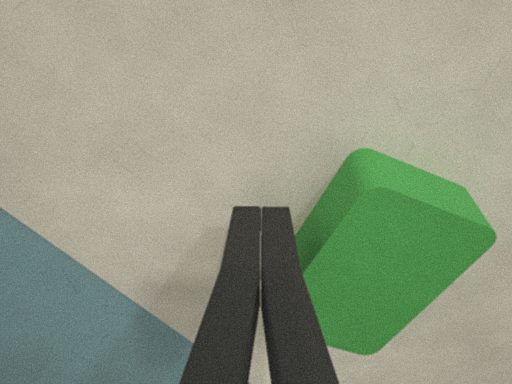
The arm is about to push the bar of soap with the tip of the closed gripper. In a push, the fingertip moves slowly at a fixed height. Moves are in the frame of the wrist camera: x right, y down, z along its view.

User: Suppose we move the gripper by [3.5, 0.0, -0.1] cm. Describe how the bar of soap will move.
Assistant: It slides, and turns clockwise by about 25° (seen from above).

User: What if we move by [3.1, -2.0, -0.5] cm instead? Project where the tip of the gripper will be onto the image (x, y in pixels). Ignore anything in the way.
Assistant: [350, 171]
